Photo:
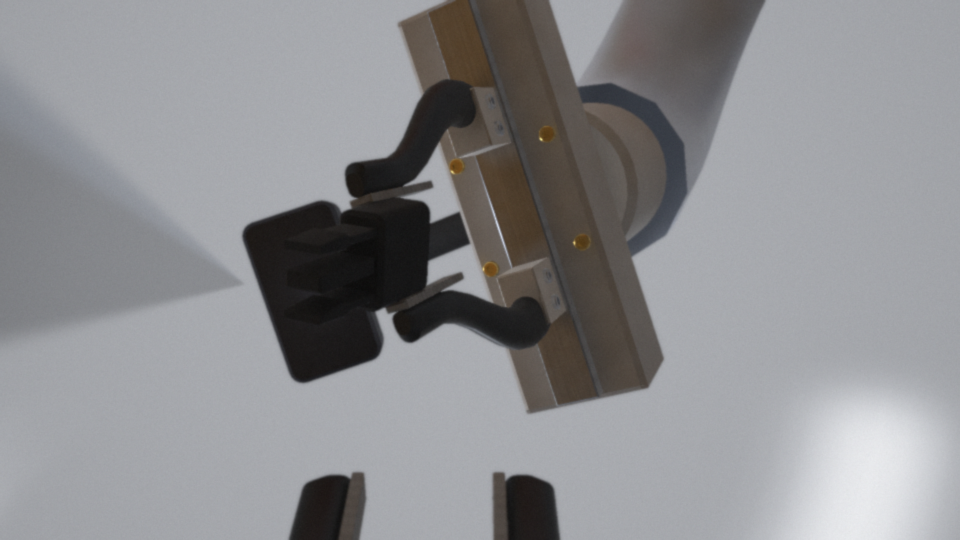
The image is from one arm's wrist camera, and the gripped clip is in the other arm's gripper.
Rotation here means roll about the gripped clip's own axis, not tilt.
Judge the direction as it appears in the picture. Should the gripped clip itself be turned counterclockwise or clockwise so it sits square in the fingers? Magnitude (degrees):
24 degrees counterclockwise

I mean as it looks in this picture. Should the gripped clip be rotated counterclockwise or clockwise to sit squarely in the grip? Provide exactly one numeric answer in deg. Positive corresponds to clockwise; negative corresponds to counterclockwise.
-24

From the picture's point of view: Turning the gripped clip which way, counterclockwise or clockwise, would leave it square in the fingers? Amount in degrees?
24 degrees counterclockwise
